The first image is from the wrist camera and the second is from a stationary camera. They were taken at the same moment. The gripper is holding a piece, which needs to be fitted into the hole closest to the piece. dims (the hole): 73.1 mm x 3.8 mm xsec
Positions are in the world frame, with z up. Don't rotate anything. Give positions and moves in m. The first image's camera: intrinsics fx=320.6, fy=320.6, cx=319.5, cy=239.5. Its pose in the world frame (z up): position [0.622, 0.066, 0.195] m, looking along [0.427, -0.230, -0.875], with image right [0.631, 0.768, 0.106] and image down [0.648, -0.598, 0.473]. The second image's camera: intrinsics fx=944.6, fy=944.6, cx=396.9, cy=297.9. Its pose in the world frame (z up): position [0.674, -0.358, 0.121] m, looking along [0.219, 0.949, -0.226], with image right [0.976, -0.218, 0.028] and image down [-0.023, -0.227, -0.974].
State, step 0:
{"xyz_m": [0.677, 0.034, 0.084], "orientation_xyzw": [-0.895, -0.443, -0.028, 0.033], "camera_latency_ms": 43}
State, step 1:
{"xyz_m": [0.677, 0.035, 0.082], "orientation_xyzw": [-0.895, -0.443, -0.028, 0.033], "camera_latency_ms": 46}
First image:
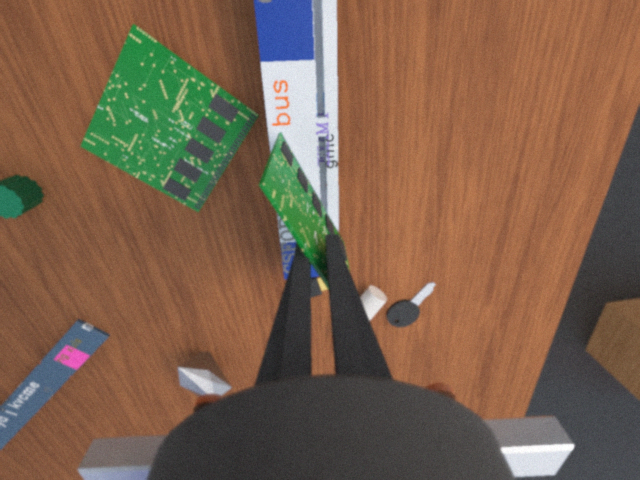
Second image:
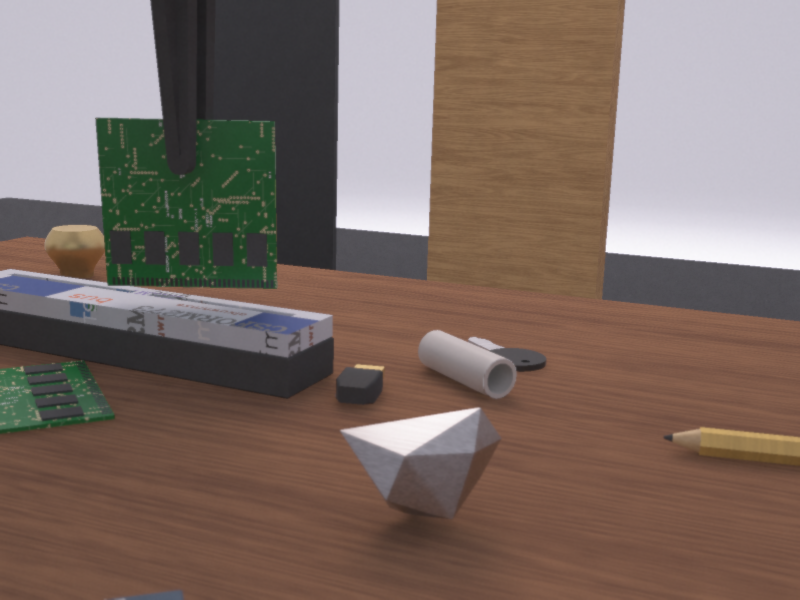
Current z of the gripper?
0.082 m
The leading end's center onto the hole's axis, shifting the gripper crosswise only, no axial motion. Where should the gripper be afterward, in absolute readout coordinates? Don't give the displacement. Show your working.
Now at [0.677, 0.035, 0.082]
Move by [0.011, -0.001, 0.000]
x: 0.677 + 0.011 = 0.688
y: 0.035 - 0.001 = 0.034
z: 0.082 + 0.000 = 0.082
Answer: [0.688, 0.034, 0.082]
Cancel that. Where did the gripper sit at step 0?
[0.677, 0.034, 0.084]
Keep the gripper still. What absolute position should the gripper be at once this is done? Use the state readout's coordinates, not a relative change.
[0.677, 0.035, 0.082]
